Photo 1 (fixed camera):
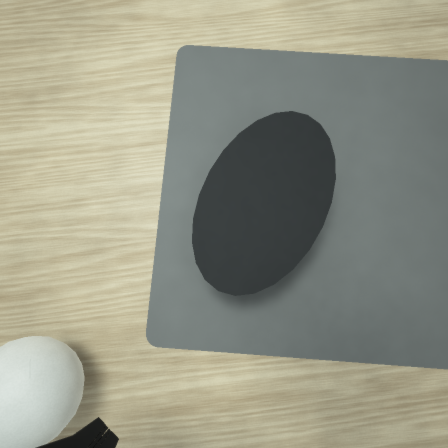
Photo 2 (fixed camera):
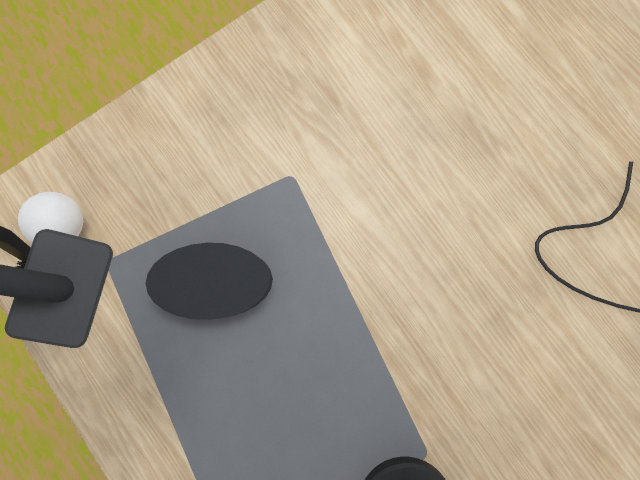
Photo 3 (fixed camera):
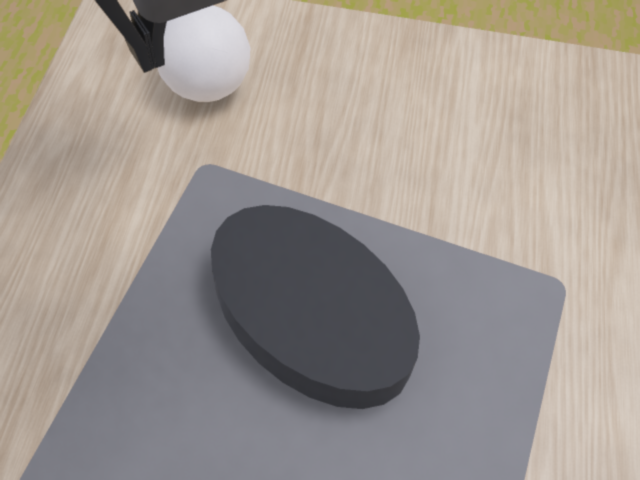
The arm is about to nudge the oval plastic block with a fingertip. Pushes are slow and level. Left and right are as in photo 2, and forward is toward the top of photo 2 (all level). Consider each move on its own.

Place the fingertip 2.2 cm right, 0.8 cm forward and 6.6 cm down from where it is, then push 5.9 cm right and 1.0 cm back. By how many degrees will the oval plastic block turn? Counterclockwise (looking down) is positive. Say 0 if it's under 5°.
0

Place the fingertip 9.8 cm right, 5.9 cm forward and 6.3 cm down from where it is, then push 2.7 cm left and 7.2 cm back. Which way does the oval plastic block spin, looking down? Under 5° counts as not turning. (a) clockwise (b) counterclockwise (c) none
b

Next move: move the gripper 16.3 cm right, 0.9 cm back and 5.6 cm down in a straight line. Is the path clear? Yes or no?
No

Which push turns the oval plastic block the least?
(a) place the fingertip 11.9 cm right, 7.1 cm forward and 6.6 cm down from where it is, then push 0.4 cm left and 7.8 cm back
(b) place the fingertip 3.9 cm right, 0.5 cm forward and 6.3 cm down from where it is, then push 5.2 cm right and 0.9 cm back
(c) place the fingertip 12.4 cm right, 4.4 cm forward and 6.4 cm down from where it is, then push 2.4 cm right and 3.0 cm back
(b)

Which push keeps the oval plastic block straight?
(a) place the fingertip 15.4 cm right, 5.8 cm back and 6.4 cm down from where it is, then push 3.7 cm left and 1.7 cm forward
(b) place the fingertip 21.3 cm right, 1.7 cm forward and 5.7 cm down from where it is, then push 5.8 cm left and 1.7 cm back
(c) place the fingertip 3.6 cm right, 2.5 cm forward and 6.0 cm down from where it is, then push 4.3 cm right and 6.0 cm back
(b)

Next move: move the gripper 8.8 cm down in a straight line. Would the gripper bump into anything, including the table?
Yes.

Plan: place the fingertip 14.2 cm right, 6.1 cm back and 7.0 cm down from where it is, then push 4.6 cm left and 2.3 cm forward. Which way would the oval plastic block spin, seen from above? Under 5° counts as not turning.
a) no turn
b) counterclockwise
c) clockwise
c
